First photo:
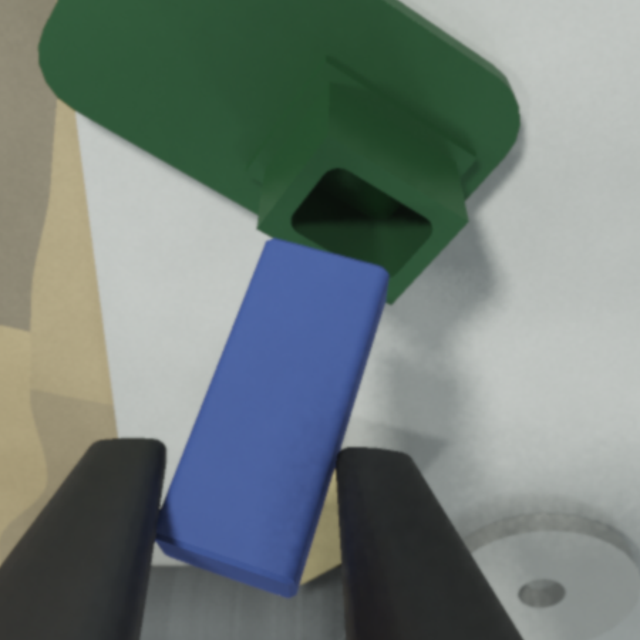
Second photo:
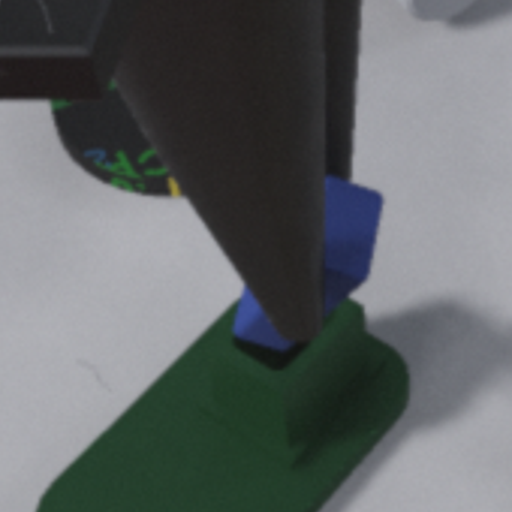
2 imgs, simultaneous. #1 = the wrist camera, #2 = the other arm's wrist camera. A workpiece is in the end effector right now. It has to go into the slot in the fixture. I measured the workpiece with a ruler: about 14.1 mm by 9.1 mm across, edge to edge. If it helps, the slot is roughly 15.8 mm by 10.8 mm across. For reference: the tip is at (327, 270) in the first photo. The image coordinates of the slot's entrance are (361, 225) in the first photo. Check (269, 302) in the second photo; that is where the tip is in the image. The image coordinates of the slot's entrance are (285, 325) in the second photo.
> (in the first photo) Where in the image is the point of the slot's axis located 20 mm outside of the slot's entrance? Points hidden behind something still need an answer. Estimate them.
(365, 328)
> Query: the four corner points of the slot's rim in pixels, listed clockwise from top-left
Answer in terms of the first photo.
(333, 161), (440, 226), (387, 284), (283, 225)
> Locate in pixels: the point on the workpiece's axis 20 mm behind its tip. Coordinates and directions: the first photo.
(269, 435)
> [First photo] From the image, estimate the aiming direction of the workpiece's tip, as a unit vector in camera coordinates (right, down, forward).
[0.31, -0.82, 0.47]
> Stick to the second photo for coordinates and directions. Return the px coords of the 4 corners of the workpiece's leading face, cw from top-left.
(253, 255), (302, 271), (285, 349), (234, 334)
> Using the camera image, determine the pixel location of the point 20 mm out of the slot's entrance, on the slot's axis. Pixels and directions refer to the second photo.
(275, 245)
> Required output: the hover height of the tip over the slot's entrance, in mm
11.3 mm
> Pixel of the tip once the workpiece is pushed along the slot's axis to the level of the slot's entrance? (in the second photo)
(274, 346)
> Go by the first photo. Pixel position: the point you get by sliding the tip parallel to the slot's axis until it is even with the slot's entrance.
(328, 216)
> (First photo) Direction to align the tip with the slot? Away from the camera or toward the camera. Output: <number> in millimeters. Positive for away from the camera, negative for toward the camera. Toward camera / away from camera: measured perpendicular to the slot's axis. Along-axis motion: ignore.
1.3
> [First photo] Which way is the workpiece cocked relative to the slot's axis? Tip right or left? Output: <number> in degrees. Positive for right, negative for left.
17
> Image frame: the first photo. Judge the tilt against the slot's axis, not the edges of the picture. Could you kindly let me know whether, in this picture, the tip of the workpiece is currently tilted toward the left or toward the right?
The tip is tilted toward the right.
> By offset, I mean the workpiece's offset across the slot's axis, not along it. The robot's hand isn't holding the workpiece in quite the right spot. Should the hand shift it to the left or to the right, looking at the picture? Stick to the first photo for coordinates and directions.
It should shift it to the right.
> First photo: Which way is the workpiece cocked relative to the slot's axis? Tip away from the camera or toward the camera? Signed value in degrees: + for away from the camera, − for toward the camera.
-26
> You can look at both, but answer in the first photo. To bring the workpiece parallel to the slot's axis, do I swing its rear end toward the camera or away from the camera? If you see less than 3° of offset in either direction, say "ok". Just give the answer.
toward
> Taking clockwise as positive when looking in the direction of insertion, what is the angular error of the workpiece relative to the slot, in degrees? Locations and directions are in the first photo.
-30°
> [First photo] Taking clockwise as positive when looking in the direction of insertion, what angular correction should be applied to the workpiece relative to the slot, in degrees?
30°
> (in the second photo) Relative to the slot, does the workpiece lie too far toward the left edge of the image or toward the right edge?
It lies too far toward the left edge.
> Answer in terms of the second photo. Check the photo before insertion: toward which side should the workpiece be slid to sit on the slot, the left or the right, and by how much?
The right, 2.0 mm
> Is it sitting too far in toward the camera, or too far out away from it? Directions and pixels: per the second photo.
Too far in toward the camera
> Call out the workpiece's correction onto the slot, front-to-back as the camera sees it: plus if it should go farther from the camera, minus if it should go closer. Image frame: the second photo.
+3.7 mm
